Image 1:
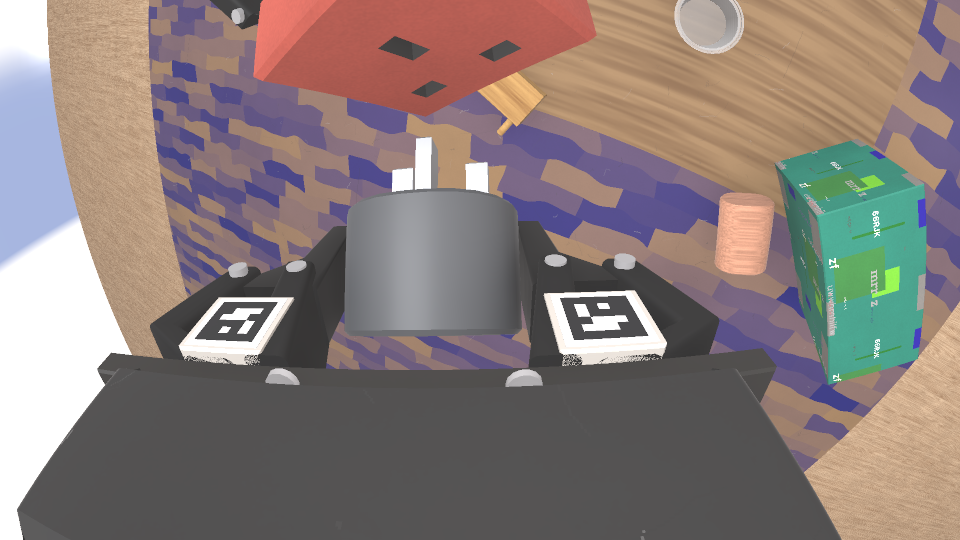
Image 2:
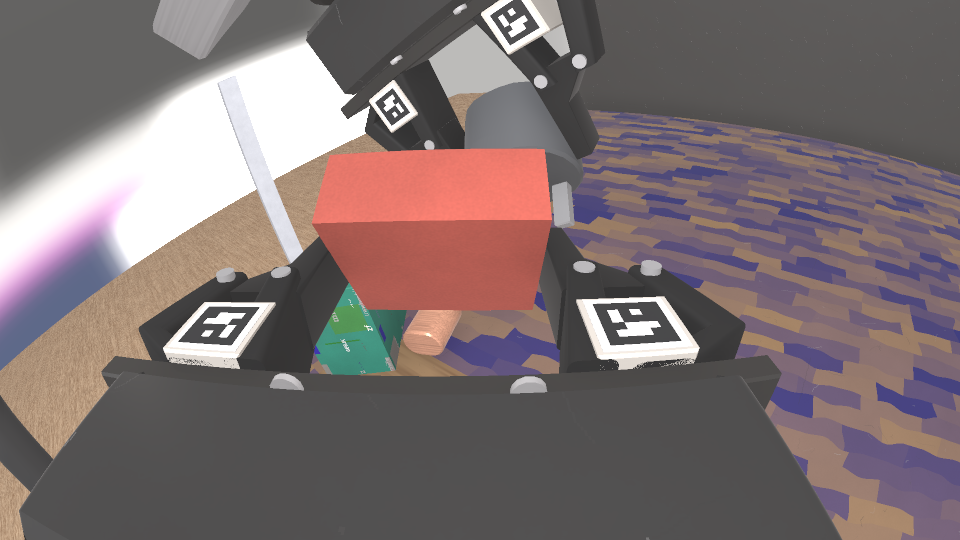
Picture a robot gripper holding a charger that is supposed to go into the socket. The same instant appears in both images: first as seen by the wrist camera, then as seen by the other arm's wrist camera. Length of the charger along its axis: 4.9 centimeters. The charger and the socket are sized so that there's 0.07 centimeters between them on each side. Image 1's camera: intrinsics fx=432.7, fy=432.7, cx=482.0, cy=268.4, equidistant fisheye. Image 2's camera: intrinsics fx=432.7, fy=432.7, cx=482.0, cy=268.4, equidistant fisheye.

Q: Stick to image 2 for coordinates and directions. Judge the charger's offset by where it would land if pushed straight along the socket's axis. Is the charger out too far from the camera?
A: Yes
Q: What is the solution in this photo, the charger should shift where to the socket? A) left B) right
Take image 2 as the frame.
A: A
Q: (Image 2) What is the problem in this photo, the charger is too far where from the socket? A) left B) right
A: B
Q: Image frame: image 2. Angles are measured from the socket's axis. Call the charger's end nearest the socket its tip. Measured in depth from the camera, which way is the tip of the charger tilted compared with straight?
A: Away from the camera
